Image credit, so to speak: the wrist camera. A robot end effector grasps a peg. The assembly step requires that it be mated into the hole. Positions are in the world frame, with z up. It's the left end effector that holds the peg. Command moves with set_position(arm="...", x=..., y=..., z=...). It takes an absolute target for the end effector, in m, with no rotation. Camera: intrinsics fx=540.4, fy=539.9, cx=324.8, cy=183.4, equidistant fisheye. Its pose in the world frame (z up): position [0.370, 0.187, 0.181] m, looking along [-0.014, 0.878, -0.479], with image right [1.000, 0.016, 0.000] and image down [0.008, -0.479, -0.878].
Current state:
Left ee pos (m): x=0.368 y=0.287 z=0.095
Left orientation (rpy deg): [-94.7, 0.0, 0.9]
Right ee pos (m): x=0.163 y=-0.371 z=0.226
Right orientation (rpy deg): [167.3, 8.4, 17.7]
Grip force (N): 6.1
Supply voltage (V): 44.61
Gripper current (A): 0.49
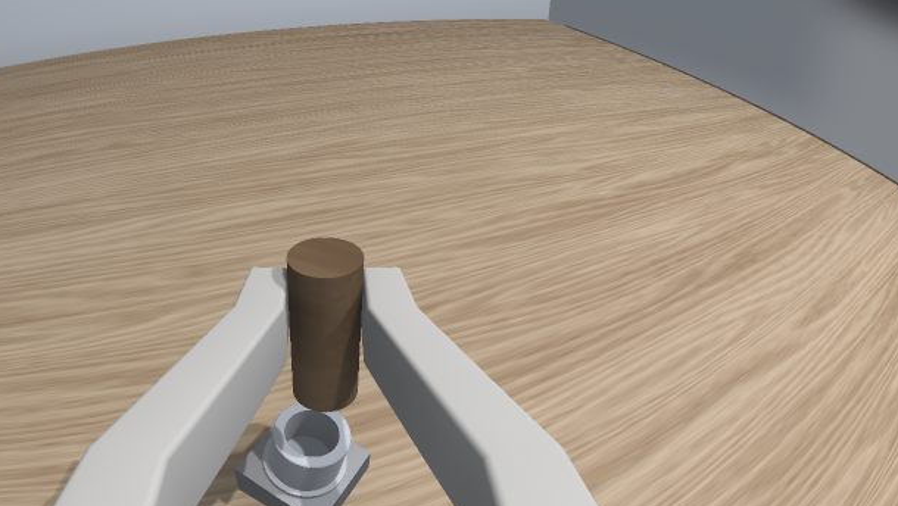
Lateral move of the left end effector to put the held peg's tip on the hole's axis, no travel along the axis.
set_position(arm="left", x=0.368, y=0.291, z=0.095)
